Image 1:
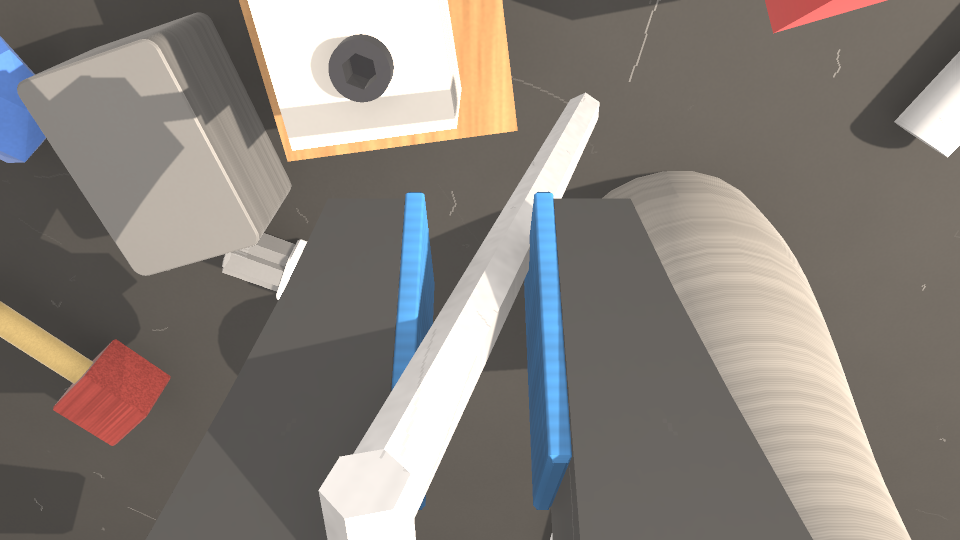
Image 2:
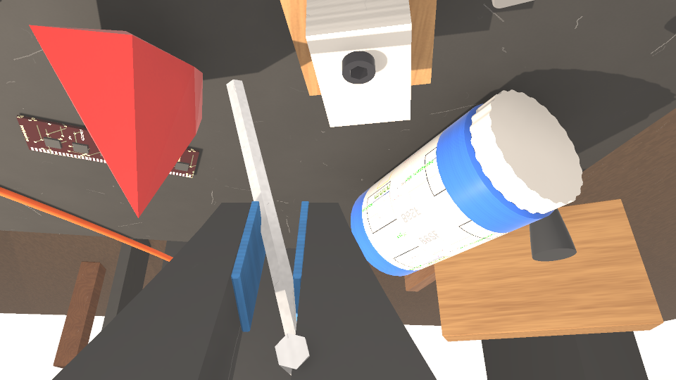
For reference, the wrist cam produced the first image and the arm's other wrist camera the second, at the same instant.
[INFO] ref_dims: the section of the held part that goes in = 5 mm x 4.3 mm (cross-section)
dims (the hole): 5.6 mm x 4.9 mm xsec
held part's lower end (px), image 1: (584, 108)
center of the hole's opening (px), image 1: (359, 71)
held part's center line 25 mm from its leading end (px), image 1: (549, 173)
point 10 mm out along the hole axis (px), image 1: (347, 89)
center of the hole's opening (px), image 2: (358, 72)
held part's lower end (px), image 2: (235, 84)
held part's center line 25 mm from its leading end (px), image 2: (253, 159)
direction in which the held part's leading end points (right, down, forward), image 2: [-0.29, -0.84, 0.45]
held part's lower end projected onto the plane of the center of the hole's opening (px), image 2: (237, 65)
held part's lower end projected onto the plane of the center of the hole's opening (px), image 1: (578, 94)
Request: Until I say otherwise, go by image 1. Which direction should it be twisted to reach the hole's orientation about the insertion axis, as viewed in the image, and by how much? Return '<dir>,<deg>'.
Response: counterclockwise,8.2
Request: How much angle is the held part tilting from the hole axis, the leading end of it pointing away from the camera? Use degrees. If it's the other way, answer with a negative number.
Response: -2.3
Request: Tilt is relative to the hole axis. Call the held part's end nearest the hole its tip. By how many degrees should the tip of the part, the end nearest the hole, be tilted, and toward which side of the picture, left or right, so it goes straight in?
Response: 16.1° to the left
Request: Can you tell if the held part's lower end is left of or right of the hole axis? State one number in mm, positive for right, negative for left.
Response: 34.1
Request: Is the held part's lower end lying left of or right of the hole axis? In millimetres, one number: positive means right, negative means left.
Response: 34.1
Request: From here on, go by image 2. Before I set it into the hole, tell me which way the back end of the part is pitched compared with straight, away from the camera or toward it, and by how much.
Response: Toward the camera by 2.7°
